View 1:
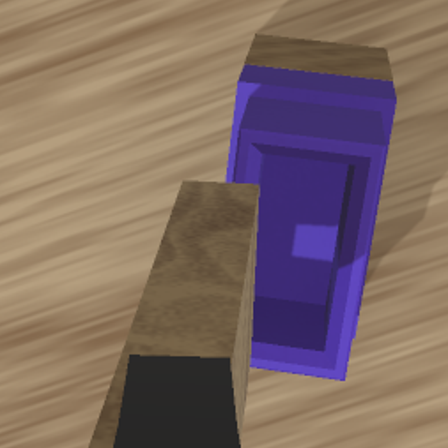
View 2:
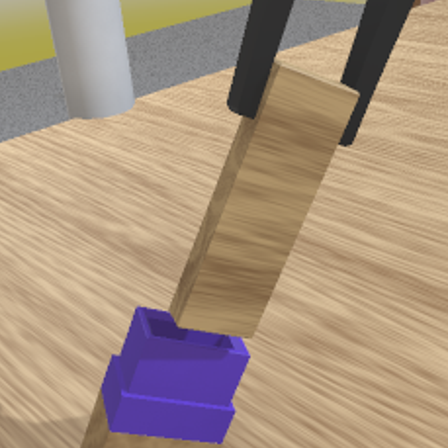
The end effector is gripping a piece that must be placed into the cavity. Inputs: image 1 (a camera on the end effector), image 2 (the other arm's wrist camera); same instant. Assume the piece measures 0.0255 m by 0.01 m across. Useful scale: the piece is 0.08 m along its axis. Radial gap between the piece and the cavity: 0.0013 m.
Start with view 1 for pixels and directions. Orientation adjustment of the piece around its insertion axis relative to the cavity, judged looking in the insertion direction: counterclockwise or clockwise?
clockwise
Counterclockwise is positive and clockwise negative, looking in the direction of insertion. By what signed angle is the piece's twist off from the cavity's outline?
+5°
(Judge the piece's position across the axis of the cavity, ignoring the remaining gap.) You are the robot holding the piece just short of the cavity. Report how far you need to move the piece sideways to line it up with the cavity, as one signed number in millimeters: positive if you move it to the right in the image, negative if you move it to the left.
+9.9 mm
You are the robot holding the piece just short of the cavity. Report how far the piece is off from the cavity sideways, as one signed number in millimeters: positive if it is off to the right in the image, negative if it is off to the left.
-9.9 mm
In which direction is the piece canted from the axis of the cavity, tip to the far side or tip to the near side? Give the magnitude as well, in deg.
near side, 1°
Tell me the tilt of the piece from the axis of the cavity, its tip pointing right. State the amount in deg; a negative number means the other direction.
-1
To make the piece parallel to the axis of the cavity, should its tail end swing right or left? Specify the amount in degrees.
left, 1°
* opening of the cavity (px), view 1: x=293, y=259
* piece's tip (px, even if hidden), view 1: x=217, y=271
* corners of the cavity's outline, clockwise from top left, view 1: x=261, y=156, x=355, y=168, x=324, y=357, x=236, y=344
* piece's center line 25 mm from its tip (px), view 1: x=200, y=350
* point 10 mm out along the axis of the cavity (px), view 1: x=291, y=285
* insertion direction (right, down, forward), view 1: [0.17, -0.37, 0.91]
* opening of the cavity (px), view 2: x=193, y=330
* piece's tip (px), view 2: x=210, y=325
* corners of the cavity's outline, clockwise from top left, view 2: x=149, y=312, x=228, y=327, x=238, y=347, x=156, y=333
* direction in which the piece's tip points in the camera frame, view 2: [-0.36, 0.85, 0.37]
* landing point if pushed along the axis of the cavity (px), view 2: x=201, y=346
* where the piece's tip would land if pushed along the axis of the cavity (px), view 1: x=223, y=252
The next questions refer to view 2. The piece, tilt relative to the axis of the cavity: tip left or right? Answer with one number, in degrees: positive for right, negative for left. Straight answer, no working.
-1
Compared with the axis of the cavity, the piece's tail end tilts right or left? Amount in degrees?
right, 1°
